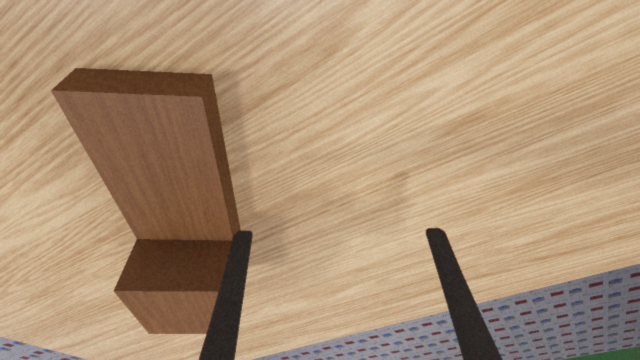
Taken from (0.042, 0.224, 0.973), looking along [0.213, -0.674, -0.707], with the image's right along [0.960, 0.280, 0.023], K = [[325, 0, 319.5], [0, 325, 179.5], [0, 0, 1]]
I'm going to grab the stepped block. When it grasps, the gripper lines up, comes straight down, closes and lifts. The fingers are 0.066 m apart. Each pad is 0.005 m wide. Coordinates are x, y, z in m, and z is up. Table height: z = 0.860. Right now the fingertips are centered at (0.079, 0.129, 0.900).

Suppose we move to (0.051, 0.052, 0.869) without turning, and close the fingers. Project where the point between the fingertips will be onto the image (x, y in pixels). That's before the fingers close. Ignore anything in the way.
(248, 257)

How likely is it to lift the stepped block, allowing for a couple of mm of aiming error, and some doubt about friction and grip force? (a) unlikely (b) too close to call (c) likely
a
